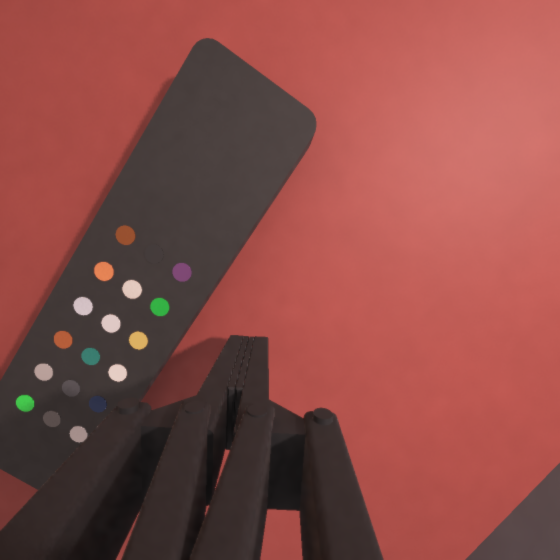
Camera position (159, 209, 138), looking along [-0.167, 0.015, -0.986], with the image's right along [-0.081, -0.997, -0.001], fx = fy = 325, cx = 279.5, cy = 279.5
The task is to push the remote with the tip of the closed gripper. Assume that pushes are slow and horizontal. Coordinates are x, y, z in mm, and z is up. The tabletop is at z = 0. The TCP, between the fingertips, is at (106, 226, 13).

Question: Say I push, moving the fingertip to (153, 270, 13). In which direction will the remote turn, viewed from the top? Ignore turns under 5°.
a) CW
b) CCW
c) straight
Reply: b
